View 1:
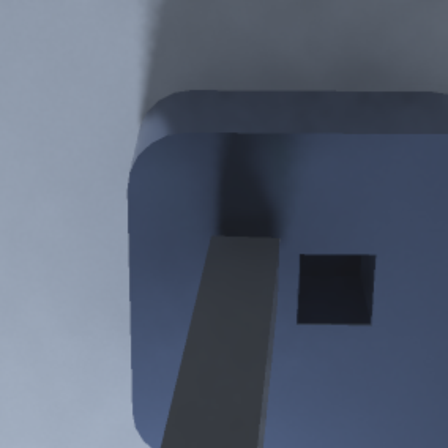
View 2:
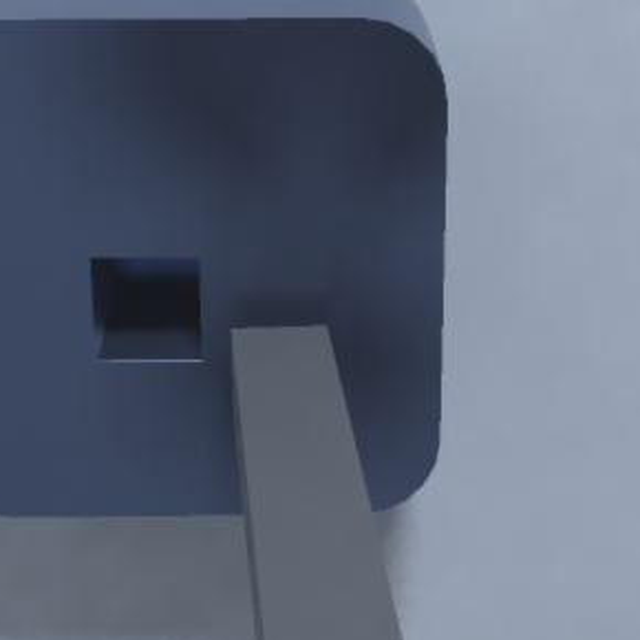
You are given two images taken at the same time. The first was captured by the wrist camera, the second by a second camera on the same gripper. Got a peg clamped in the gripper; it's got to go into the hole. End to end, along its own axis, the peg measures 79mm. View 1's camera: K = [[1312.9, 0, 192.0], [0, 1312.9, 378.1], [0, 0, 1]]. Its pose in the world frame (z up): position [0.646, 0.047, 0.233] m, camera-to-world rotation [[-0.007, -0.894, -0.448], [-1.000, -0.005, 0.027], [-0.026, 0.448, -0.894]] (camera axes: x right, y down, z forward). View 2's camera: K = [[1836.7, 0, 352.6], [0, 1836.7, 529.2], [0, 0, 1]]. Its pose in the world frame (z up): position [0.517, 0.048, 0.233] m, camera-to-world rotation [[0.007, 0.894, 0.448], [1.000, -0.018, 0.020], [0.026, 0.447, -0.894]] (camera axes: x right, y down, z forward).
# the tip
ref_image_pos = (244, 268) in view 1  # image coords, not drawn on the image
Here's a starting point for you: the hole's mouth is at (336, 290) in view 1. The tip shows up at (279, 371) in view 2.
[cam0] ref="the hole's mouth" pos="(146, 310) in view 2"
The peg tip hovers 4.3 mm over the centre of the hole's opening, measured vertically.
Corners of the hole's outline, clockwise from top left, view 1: (300, 254), (376, 255), (371, 324), (297, 323)
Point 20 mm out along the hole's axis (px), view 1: (347, 353)
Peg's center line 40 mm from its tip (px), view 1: (221, 410)
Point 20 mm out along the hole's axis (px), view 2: (129, 389)
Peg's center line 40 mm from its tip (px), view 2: (312, 568)
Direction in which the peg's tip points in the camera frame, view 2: [-0.10, -0.44, 0.89]
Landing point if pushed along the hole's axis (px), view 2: (280, 355)
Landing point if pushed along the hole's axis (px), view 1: (244, 256)
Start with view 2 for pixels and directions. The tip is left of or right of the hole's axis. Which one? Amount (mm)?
Right, 13.1 mm
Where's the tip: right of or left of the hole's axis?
Right
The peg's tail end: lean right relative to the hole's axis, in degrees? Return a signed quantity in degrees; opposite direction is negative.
4
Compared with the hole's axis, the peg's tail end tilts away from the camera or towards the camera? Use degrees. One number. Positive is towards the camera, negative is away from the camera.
1
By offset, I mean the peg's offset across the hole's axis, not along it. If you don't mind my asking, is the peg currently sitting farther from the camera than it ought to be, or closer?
farther
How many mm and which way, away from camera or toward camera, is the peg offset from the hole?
2.9 mm away from the camera.
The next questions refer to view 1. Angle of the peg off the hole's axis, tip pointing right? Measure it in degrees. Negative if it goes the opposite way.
4
